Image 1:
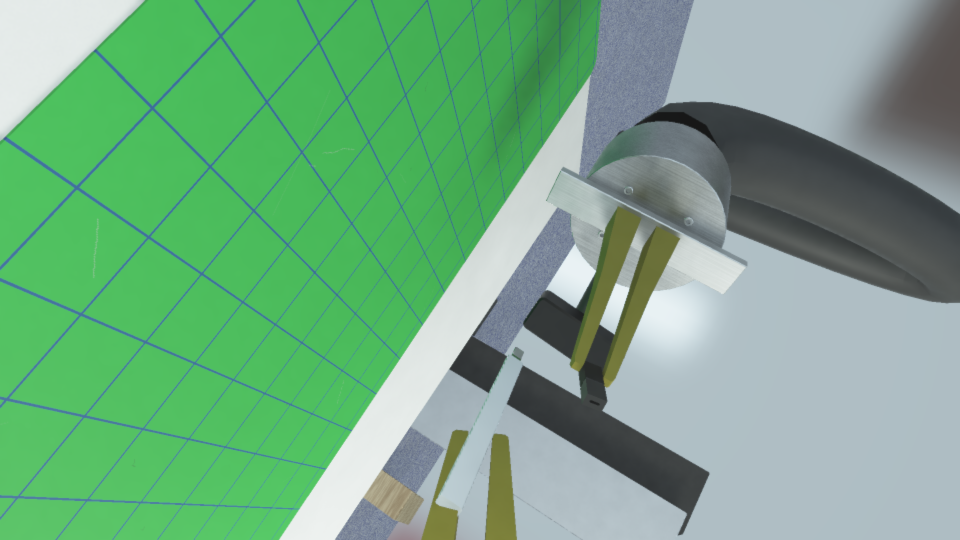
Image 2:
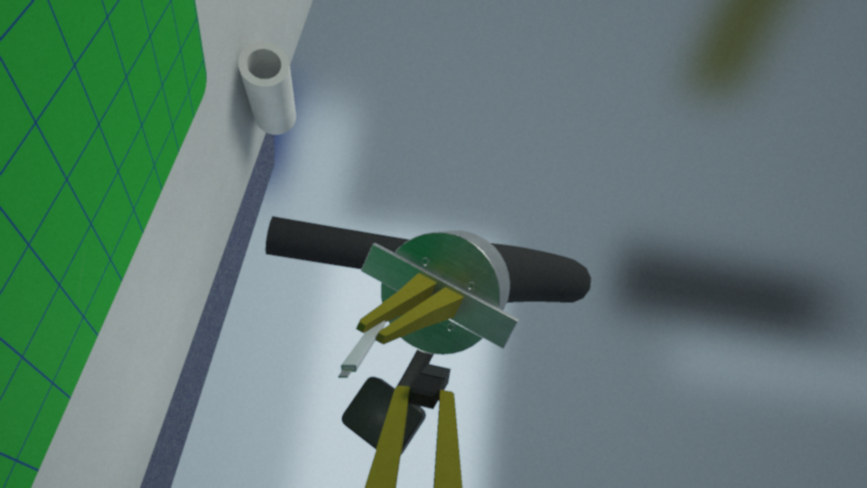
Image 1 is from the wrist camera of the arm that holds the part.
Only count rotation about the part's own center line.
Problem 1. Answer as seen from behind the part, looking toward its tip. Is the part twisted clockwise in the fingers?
yes
